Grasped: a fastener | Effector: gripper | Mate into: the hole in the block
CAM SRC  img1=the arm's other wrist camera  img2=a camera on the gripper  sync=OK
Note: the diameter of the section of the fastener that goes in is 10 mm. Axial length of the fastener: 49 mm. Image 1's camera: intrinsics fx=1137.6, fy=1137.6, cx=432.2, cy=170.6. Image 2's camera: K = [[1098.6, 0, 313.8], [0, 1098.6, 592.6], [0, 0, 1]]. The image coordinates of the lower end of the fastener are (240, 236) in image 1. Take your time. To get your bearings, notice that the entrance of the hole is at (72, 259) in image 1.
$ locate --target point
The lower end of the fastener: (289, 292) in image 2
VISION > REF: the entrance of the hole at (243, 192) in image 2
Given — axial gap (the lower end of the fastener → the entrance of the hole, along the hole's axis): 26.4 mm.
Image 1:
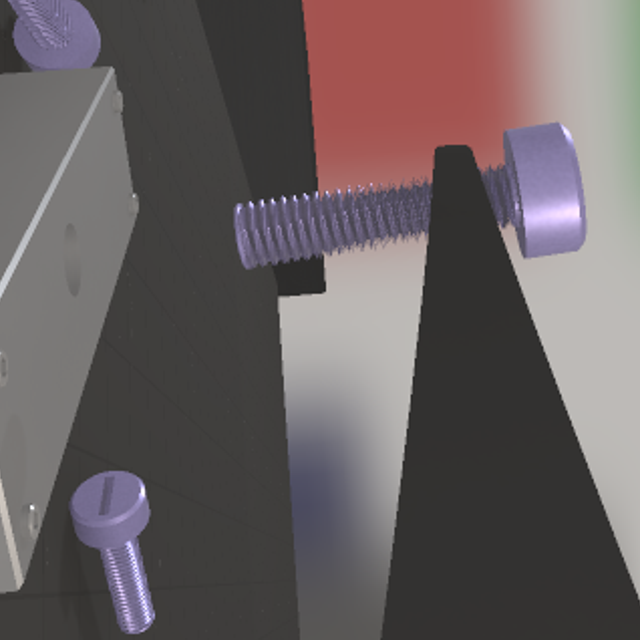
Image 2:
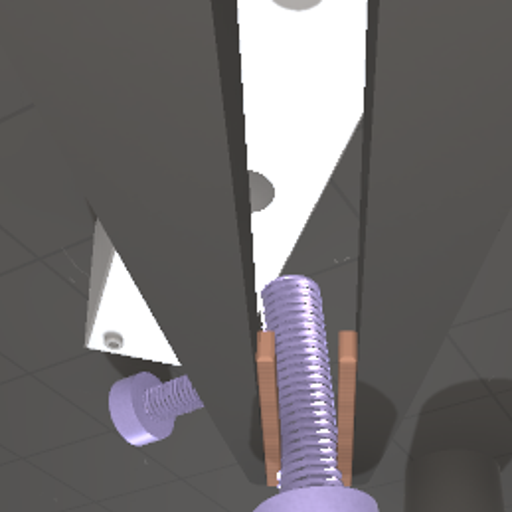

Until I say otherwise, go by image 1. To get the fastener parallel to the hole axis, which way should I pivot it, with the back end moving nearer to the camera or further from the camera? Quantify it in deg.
further, 4°

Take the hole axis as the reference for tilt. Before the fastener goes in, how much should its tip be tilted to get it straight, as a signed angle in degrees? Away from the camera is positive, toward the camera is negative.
-4°

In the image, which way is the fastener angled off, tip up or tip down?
Tip down

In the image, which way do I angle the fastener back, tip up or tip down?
Tip up

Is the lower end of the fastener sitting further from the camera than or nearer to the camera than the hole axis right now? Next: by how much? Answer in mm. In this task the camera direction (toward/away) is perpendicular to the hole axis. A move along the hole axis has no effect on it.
nearer, 10.8 mm

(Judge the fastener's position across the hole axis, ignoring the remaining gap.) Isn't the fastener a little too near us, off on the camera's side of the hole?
Yes

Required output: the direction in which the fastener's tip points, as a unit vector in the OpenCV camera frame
[-0.99, 0.15, -0.02]

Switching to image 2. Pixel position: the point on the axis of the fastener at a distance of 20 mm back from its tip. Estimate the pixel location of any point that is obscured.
(301, 399)

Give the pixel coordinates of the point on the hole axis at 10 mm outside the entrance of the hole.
(242, 238)

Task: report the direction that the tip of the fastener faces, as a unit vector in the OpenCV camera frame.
[-0.10, -0.93, 0.37]

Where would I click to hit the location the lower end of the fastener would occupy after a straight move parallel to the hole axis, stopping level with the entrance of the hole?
(290, 164)

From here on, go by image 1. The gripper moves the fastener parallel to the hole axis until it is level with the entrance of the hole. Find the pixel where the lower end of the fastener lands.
(54, 252)

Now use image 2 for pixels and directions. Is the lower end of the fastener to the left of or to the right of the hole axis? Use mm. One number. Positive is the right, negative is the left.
8.1

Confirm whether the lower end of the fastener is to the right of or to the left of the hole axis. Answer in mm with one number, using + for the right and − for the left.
8.1
